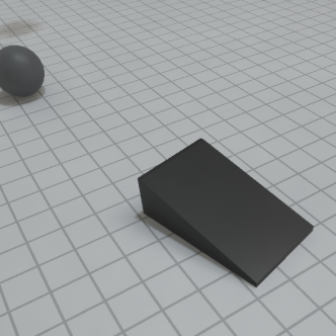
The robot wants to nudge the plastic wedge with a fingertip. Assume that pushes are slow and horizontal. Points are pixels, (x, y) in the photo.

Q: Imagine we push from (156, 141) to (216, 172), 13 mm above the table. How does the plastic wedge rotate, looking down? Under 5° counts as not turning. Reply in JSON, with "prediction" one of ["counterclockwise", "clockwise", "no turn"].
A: {"prediction": "clockwise"}
